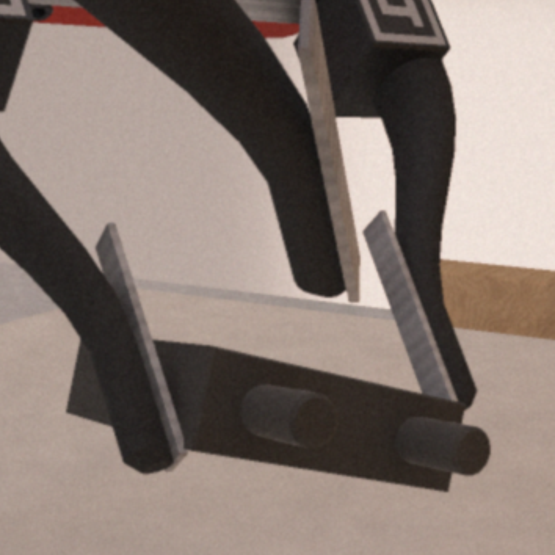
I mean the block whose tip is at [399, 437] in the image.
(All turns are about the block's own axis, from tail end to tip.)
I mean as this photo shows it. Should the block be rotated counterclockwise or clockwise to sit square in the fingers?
Counterclockwise

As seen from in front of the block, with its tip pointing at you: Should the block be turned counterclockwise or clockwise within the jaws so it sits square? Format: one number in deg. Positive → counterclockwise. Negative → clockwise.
18.5
